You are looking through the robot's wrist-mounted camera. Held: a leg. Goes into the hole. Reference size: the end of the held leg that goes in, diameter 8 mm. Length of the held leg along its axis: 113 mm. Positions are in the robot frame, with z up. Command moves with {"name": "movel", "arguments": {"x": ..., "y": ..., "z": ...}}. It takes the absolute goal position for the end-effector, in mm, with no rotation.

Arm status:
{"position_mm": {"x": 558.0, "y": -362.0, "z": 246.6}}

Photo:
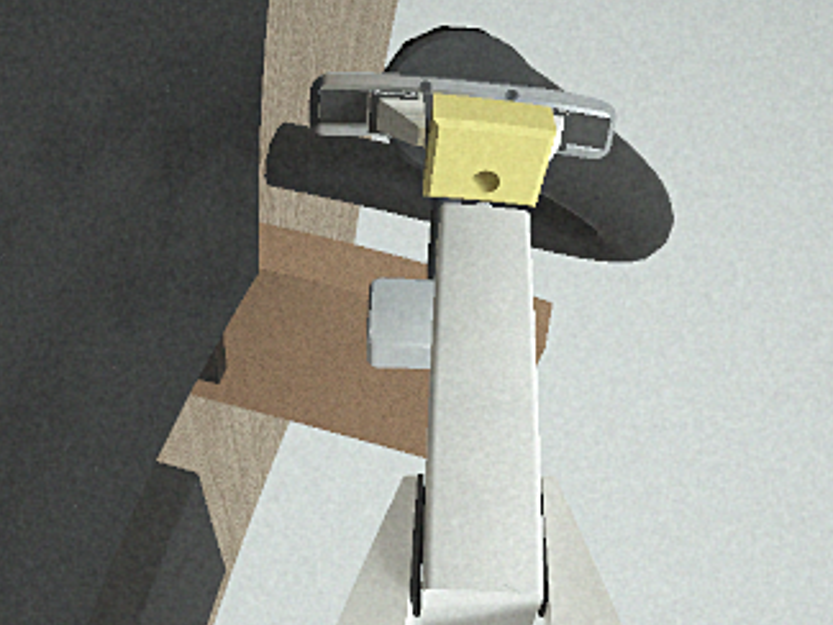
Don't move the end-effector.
{"name": "movel", "arguments": {"x": 558.0, "y": -362.0, "z": 246.6}}
